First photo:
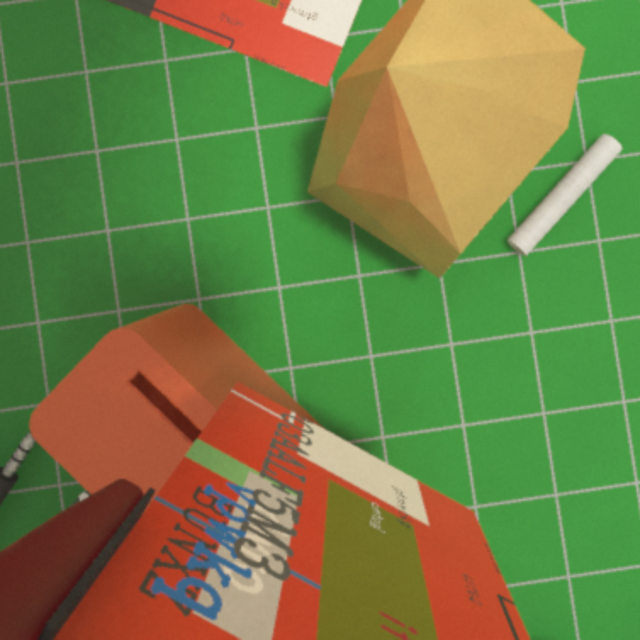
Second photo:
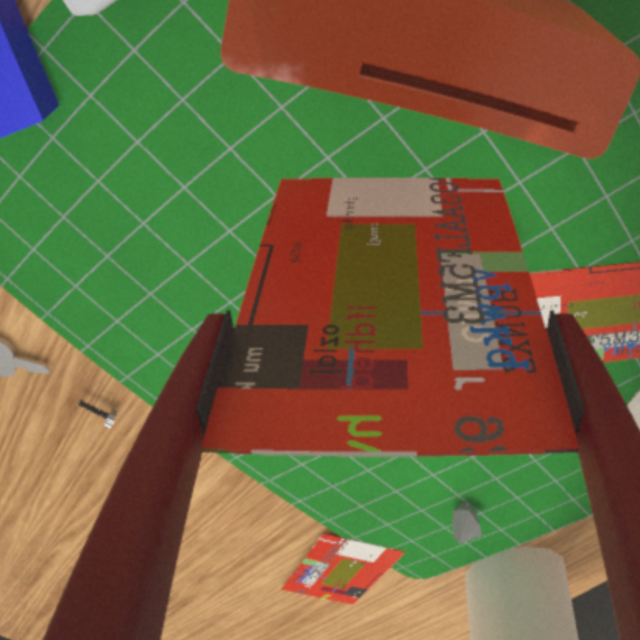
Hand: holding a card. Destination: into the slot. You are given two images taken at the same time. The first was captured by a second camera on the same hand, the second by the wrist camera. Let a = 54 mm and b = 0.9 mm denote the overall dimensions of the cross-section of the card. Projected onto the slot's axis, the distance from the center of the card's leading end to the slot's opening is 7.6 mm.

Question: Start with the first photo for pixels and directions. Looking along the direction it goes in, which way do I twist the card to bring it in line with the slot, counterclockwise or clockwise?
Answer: Twist it 15° clockwise.
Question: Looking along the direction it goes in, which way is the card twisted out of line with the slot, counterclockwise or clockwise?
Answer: It's twisted 15° counterclockwise out of line.
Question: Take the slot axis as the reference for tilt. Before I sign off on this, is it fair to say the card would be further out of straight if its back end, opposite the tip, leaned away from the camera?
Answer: Yes
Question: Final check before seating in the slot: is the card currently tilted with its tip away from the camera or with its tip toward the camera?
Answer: It is tilted with its tip 2° toward the camera.
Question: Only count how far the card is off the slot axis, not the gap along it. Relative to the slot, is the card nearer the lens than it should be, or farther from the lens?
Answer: Nearer
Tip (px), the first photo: (354, 448)
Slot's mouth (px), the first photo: (228, 468)
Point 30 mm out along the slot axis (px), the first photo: (194, 533)
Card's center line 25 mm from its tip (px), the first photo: (356, 502)
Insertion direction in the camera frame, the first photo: [0.00, 0.03, 1.00]
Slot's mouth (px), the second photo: (472, 97)
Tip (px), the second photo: (390, 178)
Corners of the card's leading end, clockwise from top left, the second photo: (286, 178), (493, 178), (493, 181), (286, 181)
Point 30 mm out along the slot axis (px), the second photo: (490, 148)
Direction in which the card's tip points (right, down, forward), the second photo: [0.00, -0.61, 0.79]
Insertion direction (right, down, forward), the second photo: [-0.01, -0.63, 0.78]
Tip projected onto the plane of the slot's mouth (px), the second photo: (389, 165)
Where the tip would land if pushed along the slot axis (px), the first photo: (354, 436)
